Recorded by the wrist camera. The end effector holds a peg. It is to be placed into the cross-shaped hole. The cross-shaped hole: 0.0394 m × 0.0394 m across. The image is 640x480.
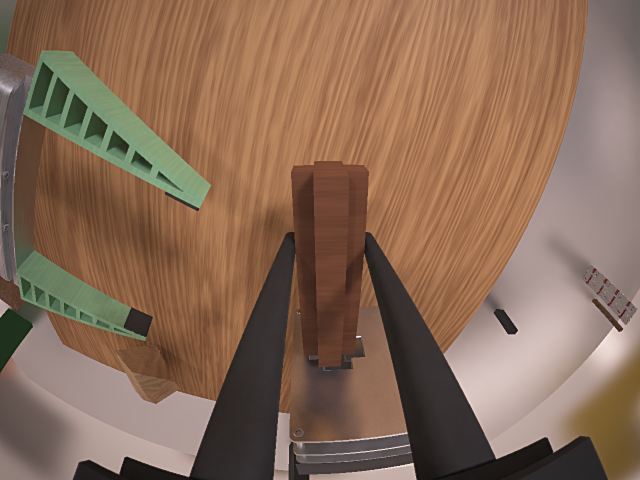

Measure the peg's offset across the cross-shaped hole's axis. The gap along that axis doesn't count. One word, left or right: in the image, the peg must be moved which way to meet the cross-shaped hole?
right
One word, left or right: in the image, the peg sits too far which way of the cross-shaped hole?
left
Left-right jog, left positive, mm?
-6 mm
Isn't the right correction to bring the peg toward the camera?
No
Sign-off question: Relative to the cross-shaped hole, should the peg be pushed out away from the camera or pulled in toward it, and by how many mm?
Out away from the camera, 6 mm
